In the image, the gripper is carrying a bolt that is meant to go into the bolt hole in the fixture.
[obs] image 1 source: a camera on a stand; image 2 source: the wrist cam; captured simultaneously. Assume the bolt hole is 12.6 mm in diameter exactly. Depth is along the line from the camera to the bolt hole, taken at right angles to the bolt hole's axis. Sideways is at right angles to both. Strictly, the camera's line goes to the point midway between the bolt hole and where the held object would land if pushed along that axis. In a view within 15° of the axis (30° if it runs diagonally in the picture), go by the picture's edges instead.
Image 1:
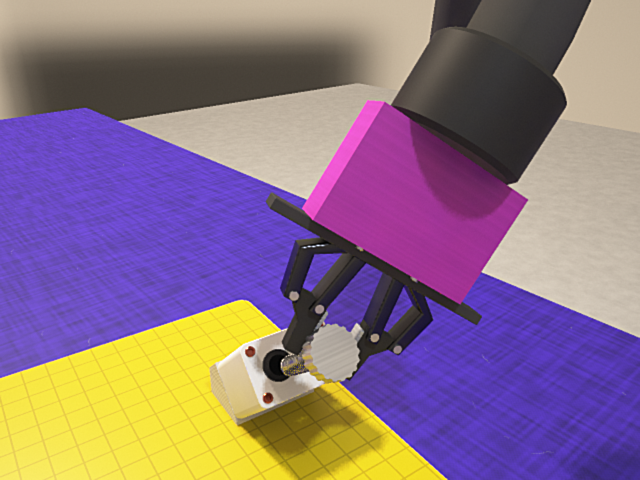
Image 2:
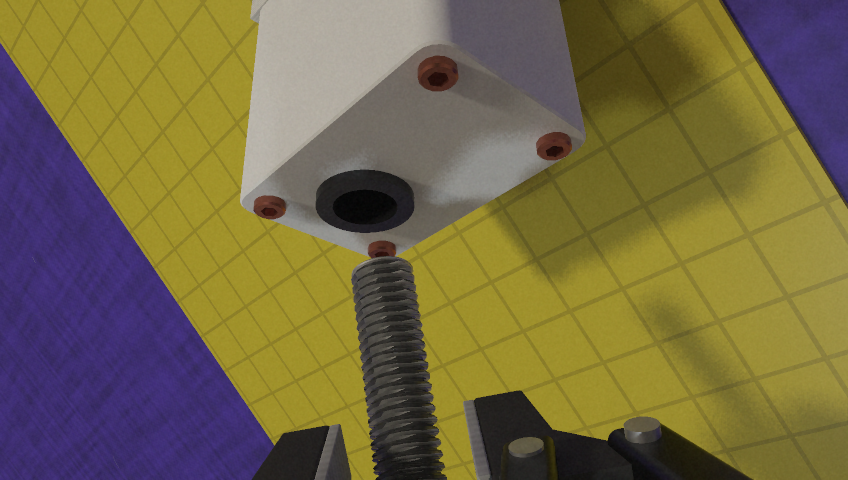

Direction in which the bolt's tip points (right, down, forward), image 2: [-0.16, -0.86, 0.49]
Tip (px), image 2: [381, 270]
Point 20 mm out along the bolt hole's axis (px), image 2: [365, 301]
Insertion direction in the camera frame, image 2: [-0.05, -0.87, 0.50]

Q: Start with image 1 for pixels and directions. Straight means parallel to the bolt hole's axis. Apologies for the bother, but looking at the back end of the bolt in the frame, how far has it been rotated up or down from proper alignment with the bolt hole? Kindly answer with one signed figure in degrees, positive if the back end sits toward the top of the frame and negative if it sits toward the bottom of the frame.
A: -5°

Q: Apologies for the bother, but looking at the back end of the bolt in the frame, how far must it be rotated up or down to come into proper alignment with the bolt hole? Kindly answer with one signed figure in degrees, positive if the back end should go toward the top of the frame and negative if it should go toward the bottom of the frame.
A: +5°

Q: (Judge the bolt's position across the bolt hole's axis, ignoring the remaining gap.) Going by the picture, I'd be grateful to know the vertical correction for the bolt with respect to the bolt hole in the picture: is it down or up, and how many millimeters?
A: Up, 3.5 mm

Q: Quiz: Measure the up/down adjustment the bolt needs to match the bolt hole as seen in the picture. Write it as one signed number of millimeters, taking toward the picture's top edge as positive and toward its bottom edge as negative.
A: +3.5 mm
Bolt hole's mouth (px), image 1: [278, 364]
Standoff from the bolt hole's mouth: 12.9 mm
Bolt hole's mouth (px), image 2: [365, 207]

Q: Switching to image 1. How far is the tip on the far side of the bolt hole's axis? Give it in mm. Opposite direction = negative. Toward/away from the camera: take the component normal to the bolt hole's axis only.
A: 0.2

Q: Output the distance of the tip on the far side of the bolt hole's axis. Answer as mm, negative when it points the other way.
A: 0.2
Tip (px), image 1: [289, 366]
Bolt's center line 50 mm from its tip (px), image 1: [334, 352]
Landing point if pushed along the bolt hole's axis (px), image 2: [381, 212]

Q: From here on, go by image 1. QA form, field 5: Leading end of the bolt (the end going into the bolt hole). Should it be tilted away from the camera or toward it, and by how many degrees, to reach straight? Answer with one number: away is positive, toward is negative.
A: 4°
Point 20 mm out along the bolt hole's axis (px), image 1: [291, 358]
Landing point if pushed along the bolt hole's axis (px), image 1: [282, 370]

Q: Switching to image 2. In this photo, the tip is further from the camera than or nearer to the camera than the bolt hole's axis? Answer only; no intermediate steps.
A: Further

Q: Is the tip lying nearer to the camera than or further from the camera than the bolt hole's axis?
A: Further
